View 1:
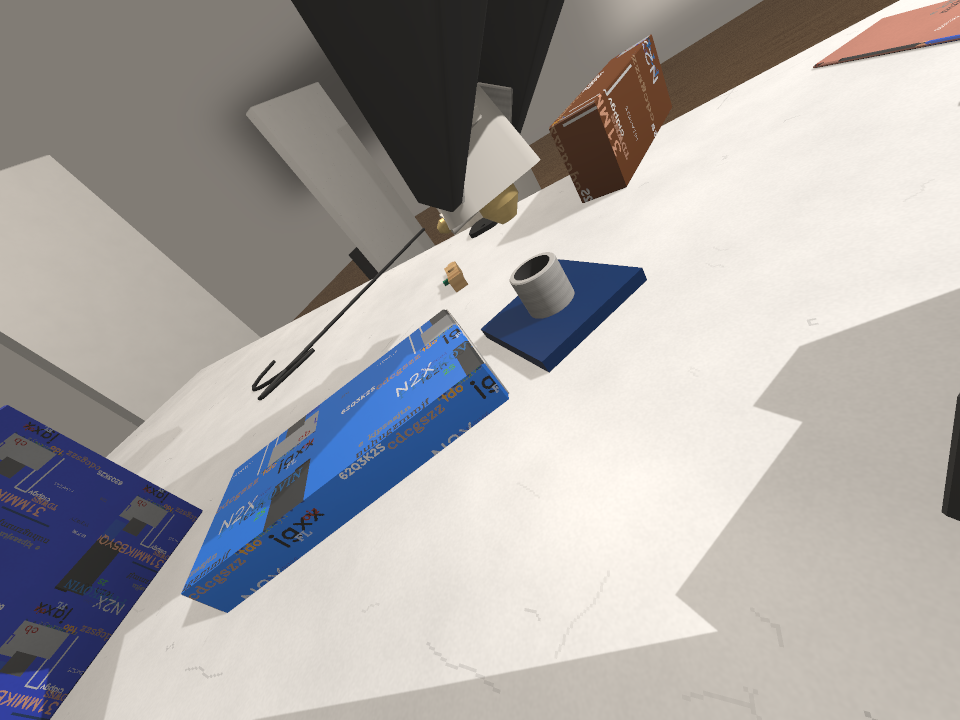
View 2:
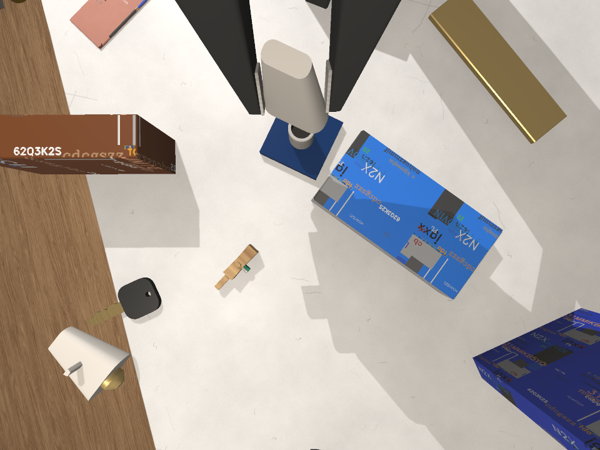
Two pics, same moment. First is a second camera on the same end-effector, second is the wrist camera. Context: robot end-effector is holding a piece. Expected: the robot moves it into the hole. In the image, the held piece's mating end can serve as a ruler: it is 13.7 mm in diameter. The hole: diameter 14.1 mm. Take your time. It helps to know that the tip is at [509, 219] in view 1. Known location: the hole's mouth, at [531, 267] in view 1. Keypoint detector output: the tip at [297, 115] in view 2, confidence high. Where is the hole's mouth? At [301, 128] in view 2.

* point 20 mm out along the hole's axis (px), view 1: [502, 218]
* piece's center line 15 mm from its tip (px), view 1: [483, 177]
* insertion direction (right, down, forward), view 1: [0.54, 0.68, 0.49]
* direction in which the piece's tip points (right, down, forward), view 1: [0.57, 0.72, 0.38]
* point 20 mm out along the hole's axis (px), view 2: [301, 113]
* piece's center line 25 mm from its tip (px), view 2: [293, 96]
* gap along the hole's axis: 17.9 mm
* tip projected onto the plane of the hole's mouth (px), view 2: [297, 127]
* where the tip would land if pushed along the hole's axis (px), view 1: [534, 262]
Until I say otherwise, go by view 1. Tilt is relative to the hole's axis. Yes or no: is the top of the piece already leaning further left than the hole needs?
yes
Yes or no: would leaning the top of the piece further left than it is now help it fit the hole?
no
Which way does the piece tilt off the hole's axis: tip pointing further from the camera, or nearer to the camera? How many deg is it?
nearer, 7°
